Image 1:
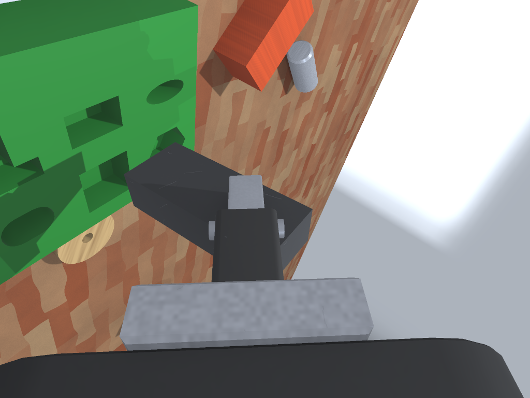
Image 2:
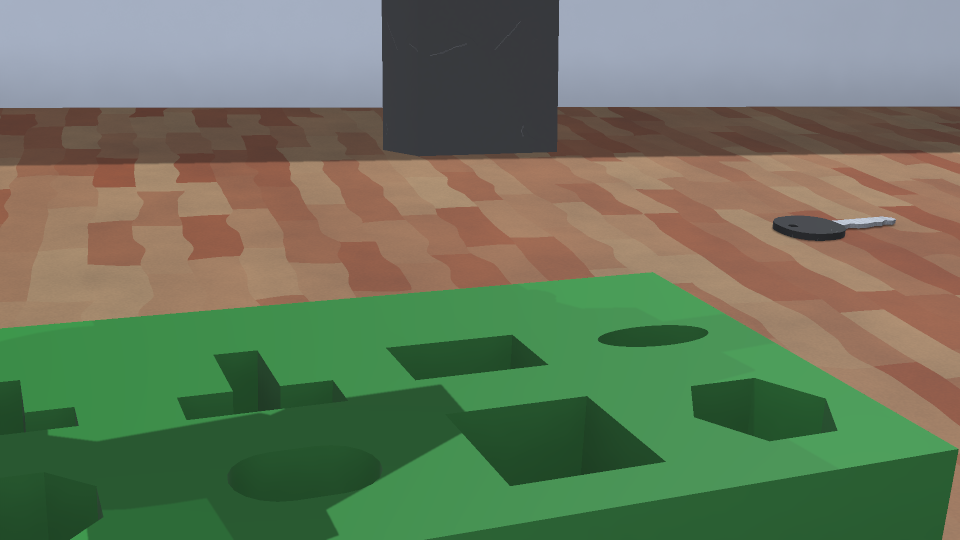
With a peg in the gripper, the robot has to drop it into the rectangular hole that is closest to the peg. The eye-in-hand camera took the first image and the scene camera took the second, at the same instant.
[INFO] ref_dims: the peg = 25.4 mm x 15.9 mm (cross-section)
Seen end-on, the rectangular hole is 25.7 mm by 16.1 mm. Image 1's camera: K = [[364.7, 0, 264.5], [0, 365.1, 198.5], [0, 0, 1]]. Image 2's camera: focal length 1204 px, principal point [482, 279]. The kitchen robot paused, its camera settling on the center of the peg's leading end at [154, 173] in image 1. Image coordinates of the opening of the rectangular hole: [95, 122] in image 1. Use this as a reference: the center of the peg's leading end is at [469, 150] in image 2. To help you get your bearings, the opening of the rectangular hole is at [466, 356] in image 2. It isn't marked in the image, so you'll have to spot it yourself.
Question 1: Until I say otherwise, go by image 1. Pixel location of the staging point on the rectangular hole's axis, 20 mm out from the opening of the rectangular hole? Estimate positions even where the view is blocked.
[126, 144]
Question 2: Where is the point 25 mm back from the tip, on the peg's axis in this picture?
[201, 199]
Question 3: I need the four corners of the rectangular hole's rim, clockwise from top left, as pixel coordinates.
[63, 117], [118, 95], [122, 126], [72, 149]
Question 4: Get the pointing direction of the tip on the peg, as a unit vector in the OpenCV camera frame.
[-0.81, -0.41, 0.41]
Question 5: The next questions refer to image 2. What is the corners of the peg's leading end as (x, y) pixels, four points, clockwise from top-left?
[383, 150], [514, 146], [557, 151], [418, 156]
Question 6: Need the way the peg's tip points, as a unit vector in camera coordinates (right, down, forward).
[0.00, 0.98, 0.17]
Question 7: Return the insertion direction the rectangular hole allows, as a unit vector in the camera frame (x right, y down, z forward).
[-0.05, 0.95, 0.31]
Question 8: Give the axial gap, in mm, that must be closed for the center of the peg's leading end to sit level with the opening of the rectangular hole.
39 mm
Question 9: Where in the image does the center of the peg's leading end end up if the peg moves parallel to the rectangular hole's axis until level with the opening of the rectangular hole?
[459, 361]
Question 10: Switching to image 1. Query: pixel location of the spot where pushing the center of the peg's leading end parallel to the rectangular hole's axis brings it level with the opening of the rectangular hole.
[92, 128]
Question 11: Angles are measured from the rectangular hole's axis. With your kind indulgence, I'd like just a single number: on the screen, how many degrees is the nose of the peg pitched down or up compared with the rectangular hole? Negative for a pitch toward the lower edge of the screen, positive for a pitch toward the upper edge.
-5°
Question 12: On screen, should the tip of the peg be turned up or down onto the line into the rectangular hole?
up
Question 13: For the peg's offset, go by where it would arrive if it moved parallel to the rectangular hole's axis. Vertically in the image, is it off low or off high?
Low
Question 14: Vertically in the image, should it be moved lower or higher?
Higher
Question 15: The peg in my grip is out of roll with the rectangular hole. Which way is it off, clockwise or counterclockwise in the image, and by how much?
Counterclockwise, by 3°.
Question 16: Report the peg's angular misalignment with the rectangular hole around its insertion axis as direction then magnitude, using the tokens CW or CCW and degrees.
CCW 3
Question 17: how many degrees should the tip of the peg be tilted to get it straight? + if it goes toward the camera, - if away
+6°
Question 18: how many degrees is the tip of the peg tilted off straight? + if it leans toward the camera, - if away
-6°
